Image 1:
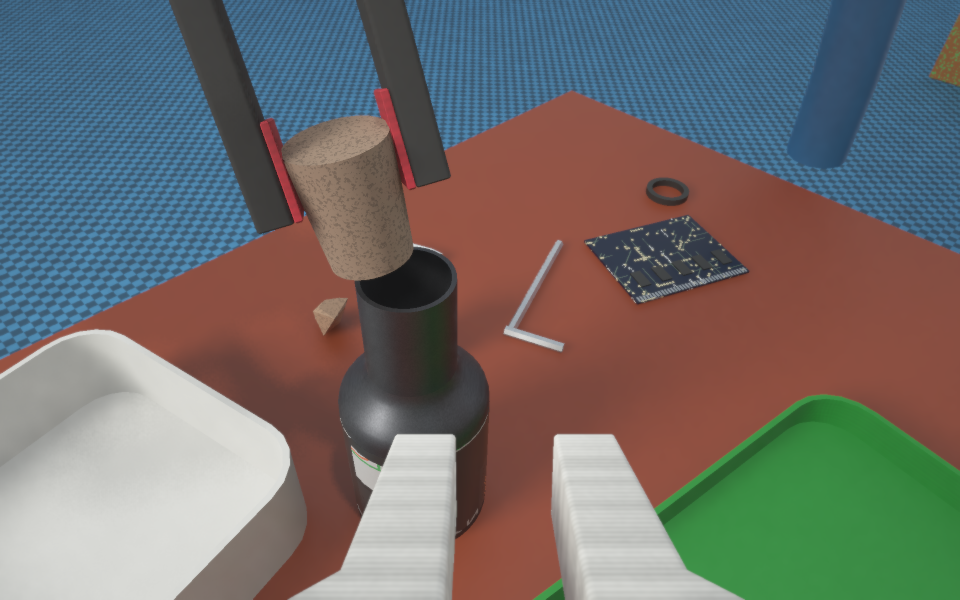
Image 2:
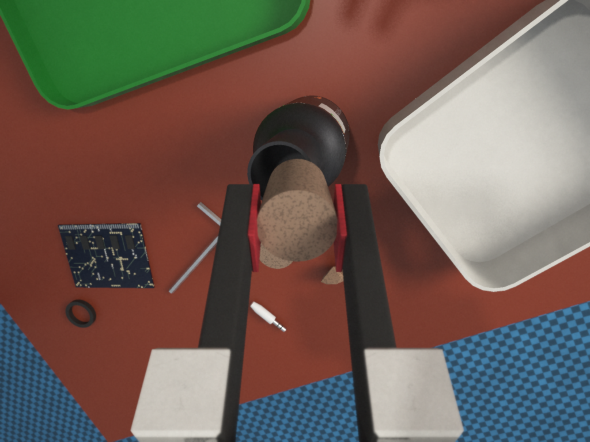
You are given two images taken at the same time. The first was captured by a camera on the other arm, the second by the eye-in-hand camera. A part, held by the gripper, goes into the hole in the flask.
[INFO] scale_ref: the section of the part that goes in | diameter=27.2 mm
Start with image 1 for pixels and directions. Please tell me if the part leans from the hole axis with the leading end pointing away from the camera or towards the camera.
Towards
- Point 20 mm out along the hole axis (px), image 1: x=402, y=223
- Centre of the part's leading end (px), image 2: x=297, y=185
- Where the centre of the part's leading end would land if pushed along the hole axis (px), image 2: x=300, y=180
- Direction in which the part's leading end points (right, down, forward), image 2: [0.00, -0.47, 0.88]
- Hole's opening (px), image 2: x=280, y=175
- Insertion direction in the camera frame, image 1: [-0.02, 0.74, 0.67]
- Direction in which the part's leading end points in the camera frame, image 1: [0.17, 0.78, 0.60]
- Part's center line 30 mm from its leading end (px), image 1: x=342, y=162
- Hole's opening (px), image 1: x=406, y=277
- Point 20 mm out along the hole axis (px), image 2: x=271, y=187
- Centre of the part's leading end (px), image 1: x=372, y=254

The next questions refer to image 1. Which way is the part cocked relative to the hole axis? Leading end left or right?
Right
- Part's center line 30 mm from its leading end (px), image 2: x=297, y=218
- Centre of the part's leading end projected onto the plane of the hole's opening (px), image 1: x=375, y=279

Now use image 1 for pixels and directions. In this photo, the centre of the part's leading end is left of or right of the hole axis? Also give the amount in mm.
Left, 9.3 mm

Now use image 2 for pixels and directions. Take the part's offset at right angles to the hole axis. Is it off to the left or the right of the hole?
right

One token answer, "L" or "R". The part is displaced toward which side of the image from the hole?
R
